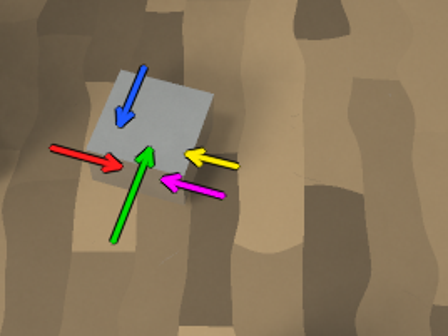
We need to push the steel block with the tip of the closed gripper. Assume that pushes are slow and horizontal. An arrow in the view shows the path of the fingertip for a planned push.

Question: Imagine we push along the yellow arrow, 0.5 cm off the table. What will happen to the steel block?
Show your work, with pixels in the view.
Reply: The push goes from [236, 166] to [188, 154].
In the view, it goes mostly left.
The center of mass is at [152, 137]. Projected to the push's height, it's at [153, 147].
The push's line passes through the center of mass.
Pushing left, through the center of mass, slides it with almost no turn.
Answer: It slides along with almost no turn.
